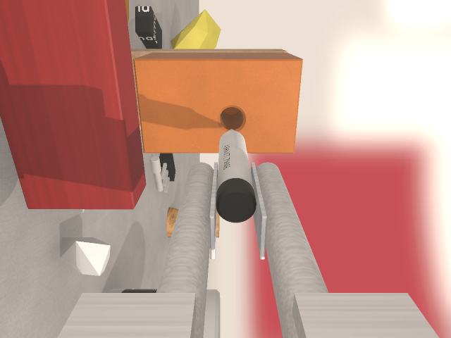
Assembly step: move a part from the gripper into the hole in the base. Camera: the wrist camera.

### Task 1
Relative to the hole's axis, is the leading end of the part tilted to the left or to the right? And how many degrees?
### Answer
0°

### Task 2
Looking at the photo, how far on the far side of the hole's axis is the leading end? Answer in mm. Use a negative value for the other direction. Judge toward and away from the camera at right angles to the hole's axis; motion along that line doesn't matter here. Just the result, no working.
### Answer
5.0
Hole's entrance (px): [231, 119]
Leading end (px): [231, 129]
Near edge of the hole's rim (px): [231, 107]
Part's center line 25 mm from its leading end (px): [232, 142]
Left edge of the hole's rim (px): [219, 120]
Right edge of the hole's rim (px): [243, 118]
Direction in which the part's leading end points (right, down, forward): [0.00, -0.39, 0.92]
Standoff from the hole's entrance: 3.6 mm
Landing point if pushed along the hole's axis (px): [231, 127]
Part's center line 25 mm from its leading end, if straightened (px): [231, 143]
